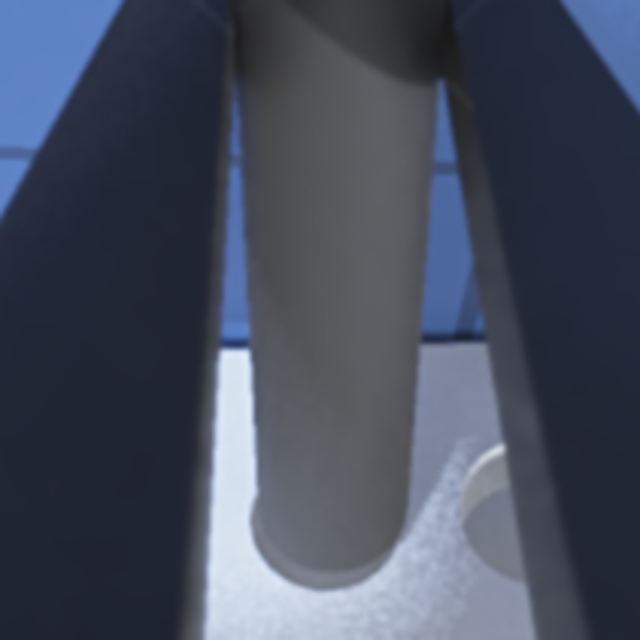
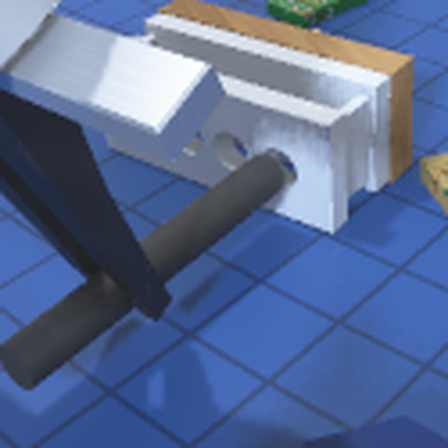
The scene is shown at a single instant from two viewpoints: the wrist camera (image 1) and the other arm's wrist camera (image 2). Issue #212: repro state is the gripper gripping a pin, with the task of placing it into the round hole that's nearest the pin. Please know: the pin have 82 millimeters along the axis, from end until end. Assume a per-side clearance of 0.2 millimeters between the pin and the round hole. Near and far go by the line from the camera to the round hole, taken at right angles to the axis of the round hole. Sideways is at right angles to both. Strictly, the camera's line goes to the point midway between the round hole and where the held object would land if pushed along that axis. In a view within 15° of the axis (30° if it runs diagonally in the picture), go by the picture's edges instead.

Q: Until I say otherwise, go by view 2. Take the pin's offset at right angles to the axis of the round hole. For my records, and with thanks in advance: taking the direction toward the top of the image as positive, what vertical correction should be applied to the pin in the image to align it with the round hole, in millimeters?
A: -0.7 mm
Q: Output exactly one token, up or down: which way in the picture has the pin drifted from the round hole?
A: up
